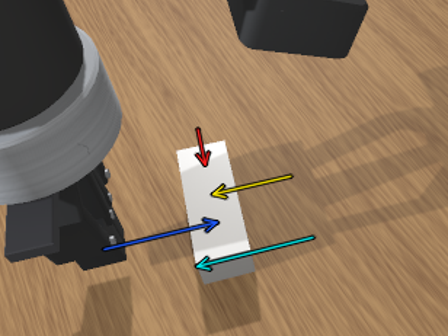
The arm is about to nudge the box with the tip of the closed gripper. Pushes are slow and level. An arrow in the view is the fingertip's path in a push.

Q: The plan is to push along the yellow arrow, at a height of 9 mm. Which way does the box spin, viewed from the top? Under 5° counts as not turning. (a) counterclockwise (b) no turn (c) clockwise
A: a
